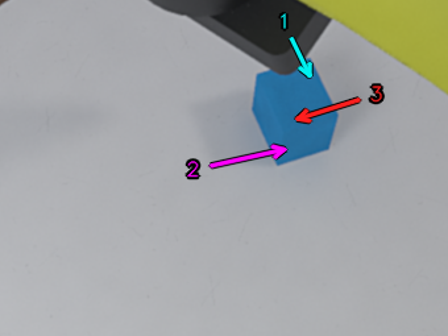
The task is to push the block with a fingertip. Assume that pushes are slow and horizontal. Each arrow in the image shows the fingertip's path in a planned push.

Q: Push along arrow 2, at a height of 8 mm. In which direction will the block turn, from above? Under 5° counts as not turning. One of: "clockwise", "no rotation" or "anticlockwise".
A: anticlockwise

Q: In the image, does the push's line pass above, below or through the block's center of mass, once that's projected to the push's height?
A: Below it

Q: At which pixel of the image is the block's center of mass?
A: (293, 112)

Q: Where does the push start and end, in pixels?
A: From (211, 165) to (284, 149)
